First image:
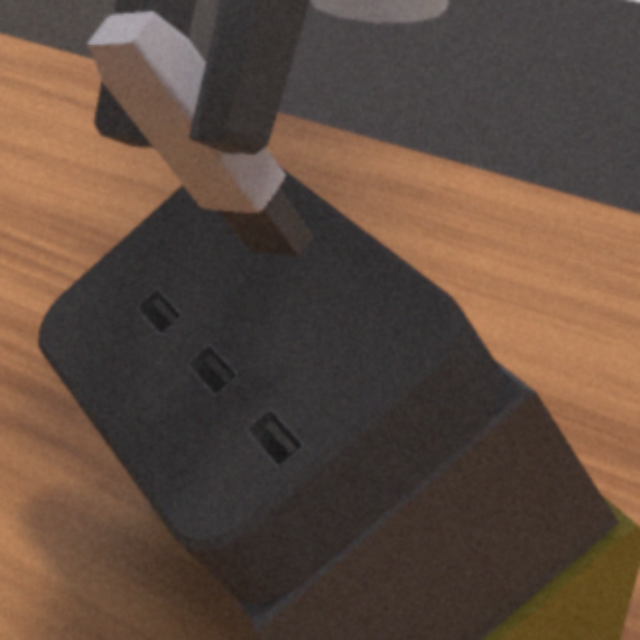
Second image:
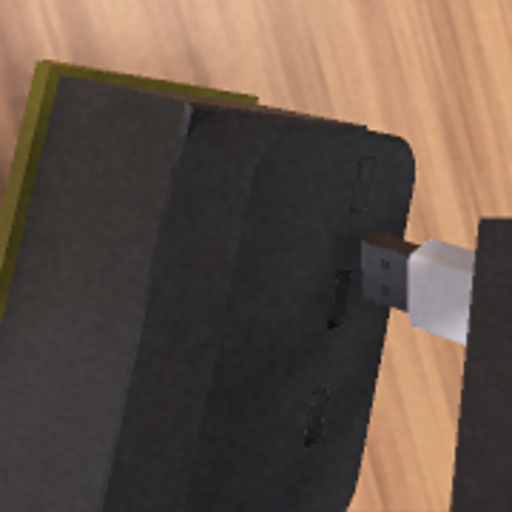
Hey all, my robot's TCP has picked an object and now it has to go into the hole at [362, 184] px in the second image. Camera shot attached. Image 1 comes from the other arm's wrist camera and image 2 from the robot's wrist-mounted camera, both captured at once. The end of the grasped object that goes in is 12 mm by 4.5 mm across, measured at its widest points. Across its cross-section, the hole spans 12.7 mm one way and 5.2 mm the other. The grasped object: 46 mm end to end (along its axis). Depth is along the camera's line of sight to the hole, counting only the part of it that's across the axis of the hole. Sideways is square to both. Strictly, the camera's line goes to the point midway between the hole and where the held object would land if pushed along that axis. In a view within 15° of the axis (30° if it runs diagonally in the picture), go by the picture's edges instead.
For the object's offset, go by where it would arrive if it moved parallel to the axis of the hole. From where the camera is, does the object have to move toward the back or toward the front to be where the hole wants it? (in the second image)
back
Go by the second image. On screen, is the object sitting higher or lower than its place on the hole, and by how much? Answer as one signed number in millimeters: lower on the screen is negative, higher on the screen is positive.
-15 mm
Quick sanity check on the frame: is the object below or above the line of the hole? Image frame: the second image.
Below
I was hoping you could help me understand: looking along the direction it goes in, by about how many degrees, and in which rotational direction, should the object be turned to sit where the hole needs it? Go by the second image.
22° clockwise
